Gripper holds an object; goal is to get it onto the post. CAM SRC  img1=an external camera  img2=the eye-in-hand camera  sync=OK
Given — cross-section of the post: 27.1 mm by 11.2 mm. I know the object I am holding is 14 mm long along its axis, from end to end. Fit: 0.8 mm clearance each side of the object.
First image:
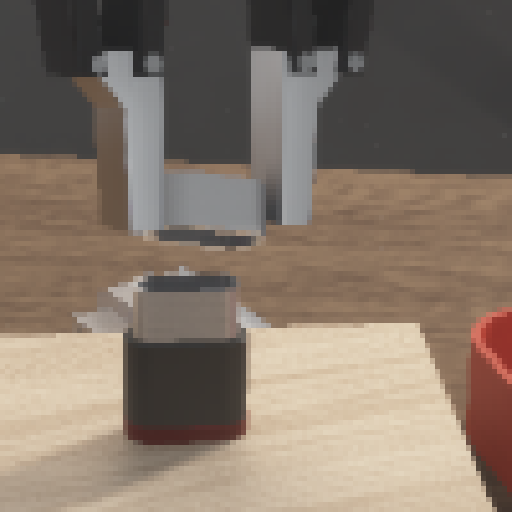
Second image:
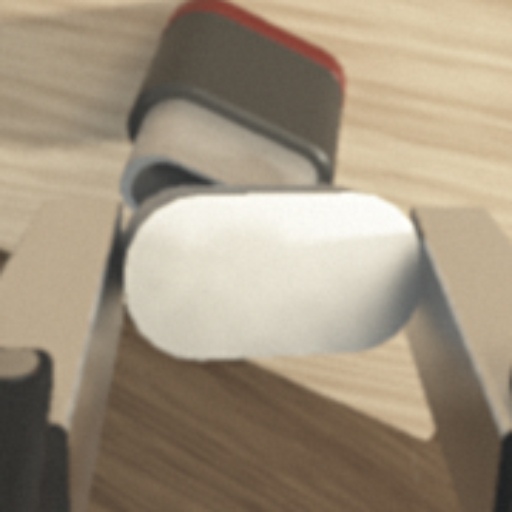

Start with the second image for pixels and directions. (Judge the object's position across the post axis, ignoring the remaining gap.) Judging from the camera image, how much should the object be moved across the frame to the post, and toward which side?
6.3 mm toward the left
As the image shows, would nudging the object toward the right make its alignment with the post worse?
Yes
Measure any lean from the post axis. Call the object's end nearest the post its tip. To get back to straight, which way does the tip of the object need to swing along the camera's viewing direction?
Toward the camera
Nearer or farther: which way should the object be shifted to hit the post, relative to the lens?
Farther
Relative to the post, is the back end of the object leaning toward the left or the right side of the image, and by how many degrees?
Toward the right side, 10 degrees
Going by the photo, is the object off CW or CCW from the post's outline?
It's off 25° CCW.
